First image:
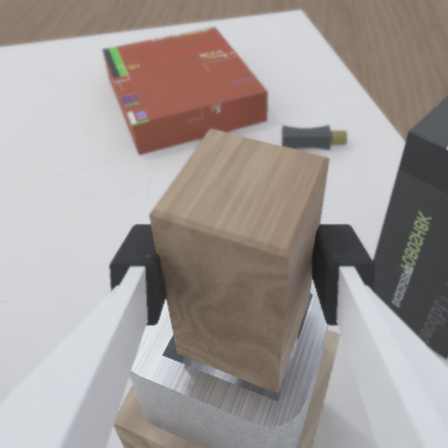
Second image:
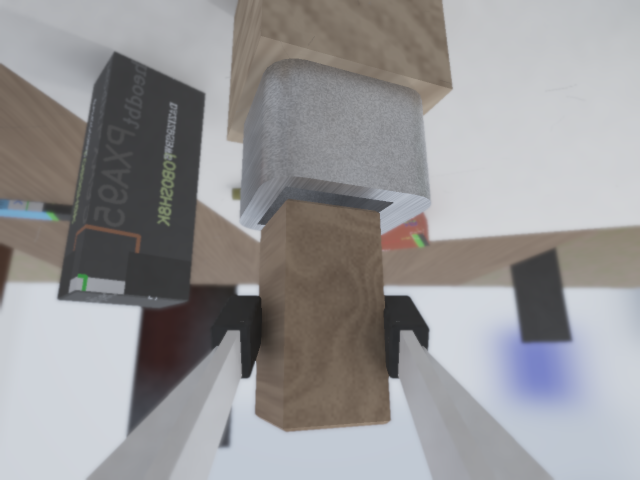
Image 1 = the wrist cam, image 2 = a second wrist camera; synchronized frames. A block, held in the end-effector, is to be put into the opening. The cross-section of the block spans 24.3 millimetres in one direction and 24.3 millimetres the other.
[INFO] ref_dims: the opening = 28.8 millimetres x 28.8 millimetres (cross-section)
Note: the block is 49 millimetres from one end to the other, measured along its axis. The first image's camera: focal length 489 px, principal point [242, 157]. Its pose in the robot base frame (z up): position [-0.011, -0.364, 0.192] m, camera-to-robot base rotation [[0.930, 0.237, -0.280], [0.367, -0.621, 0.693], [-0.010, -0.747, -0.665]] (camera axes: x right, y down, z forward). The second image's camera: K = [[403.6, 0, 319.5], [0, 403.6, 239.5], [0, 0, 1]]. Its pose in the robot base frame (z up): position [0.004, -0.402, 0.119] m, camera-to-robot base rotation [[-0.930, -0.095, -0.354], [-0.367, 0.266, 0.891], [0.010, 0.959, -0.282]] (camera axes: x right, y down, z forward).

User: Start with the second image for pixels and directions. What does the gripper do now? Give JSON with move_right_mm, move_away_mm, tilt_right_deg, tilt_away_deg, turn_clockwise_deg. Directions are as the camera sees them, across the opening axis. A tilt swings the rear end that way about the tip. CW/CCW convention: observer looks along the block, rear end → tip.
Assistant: {"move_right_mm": 1.2, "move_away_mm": 2.5, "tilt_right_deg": 0, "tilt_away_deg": 0, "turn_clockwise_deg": 0}
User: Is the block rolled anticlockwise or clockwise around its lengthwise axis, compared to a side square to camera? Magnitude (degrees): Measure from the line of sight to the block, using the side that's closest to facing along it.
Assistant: 22 degrees clockwise
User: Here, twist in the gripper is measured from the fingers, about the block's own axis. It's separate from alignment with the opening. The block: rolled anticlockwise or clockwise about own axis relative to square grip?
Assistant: clockwise
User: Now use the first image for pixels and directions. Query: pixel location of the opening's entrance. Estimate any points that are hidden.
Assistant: [241, 323]
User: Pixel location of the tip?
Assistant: [245, 327]
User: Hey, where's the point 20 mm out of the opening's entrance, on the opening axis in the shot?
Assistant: [240, 276]
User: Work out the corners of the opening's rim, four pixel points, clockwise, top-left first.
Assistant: [211, 261], [313, 294], [278, 401], [161, 355]
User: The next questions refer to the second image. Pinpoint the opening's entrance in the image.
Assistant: [320, 214]
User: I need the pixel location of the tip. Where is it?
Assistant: [316, 219]
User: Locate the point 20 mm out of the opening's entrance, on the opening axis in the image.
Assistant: [321, 286]
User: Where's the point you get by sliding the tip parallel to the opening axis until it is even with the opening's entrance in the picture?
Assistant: [316, 210]
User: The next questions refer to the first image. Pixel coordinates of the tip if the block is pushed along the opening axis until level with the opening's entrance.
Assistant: [245, 332]
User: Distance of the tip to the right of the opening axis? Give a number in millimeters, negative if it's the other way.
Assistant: 1.1
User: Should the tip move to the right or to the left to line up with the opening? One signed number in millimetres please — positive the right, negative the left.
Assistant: -1.1
